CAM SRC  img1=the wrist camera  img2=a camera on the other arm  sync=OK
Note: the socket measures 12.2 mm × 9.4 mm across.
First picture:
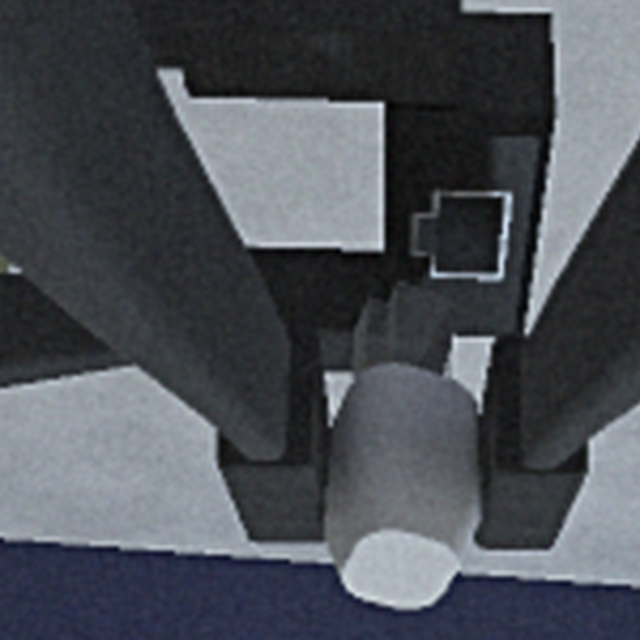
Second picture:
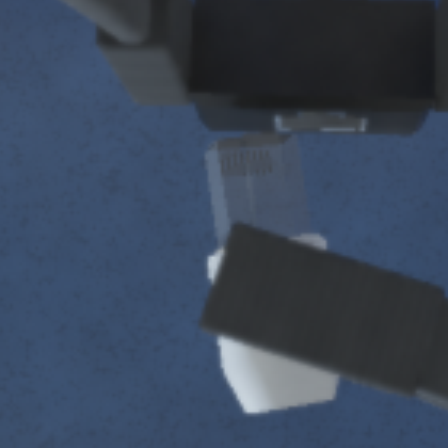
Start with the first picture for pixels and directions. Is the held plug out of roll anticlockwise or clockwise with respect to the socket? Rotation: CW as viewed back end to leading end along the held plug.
Clockwise

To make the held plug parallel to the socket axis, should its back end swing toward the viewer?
No

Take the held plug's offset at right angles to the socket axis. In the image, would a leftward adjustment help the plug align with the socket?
No

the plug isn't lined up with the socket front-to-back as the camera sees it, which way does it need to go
forward, toward the camera

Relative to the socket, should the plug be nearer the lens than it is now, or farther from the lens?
Nearer
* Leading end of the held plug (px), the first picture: x=407, y=326
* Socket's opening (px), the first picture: x=469, y=236
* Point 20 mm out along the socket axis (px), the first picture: x=469, y=383
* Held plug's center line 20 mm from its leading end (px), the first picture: x=403, y=450
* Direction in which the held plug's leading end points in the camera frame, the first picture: [0.01, -0.81, 0.59]
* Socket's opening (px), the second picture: x=320, y=123
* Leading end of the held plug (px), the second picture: x=249, y=142
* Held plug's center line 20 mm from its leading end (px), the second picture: x=271, y=282
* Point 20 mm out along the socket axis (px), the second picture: x=318, y=258
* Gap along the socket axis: 4.6 mm
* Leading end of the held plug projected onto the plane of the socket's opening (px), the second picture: x=251, y=110
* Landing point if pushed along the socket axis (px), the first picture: x=407, y=295
